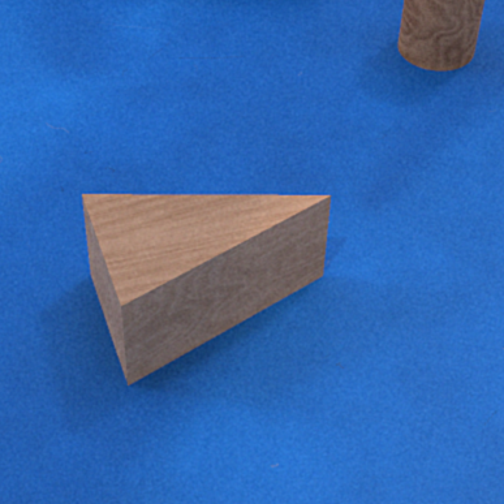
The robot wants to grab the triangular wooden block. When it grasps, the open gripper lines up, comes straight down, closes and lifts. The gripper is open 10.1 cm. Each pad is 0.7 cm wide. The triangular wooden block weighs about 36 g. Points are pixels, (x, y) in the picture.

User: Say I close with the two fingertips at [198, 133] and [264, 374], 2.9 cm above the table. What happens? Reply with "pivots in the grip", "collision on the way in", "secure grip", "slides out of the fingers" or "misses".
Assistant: secure grip
